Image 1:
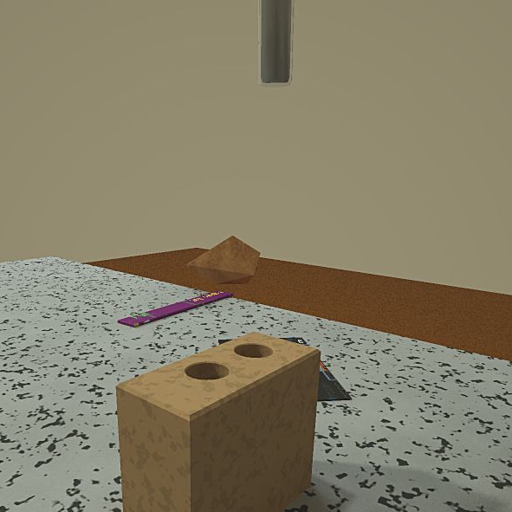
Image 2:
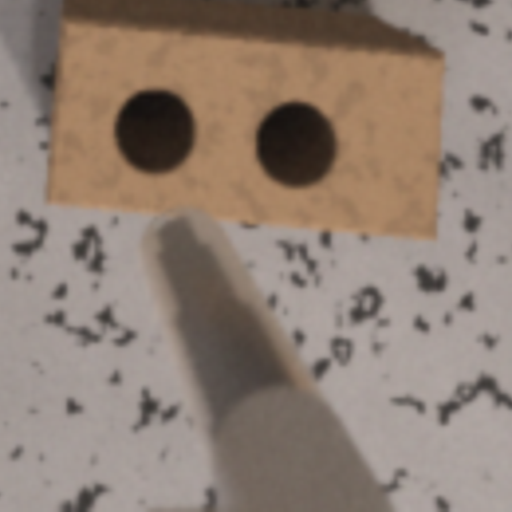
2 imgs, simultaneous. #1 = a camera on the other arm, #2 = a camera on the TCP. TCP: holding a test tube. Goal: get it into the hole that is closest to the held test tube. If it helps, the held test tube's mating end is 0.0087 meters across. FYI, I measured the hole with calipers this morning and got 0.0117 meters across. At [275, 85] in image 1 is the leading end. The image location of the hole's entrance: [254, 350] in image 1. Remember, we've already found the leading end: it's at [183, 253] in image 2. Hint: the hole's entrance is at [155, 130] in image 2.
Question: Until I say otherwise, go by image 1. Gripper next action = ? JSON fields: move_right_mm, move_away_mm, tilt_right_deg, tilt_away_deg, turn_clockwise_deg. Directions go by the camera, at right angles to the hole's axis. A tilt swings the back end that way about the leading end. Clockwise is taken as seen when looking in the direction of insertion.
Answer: {"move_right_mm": -3.2, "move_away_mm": -0.1, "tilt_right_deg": 2, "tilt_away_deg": 3, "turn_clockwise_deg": 0}

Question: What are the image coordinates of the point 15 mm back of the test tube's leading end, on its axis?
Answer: [276, 17]

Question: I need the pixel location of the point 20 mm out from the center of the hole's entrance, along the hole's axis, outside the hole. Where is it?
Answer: [256, 285]

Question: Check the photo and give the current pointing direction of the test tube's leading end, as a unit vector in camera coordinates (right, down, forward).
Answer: [0.01, 0.95, 0.32]

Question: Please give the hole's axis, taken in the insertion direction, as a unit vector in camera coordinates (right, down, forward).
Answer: [-0.02, 0.96, 0.28]

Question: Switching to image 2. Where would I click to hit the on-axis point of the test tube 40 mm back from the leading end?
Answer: [266, 429]

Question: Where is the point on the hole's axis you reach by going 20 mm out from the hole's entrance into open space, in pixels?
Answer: [164, 160]

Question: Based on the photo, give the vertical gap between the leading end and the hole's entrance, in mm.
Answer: 72 mm

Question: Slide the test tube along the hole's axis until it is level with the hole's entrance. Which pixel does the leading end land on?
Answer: [143, 111]

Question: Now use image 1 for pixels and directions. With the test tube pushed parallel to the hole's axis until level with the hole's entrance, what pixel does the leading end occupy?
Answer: [264, 350]
